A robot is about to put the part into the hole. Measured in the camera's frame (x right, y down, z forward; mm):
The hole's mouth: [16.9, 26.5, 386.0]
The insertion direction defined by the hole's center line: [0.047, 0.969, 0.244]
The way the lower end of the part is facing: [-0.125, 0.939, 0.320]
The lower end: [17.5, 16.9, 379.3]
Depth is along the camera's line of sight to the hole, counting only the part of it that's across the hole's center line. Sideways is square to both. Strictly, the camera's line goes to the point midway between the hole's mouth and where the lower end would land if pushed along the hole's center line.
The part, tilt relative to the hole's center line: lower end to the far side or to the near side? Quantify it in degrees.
Far side, 4 degrees
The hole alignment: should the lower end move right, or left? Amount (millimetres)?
Left, 1.3 mm
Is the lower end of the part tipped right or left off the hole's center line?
Left
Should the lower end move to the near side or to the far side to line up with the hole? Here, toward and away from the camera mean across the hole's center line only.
Far side
